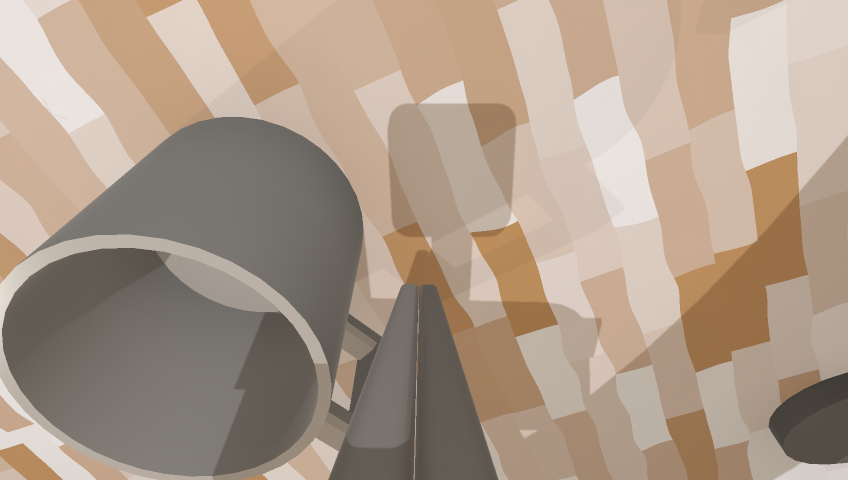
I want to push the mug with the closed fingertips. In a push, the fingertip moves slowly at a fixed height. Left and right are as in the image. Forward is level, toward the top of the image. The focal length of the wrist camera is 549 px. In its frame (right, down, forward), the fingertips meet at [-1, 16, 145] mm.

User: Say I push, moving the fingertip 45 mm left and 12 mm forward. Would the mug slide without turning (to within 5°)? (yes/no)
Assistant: no

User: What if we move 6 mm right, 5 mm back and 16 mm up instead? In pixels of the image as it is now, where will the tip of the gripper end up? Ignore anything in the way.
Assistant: [441, 354]

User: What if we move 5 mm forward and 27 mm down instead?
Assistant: [420, 231]

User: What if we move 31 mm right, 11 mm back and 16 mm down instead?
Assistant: [523, 296]

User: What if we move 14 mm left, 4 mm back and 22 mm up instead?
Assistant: [356, 369]
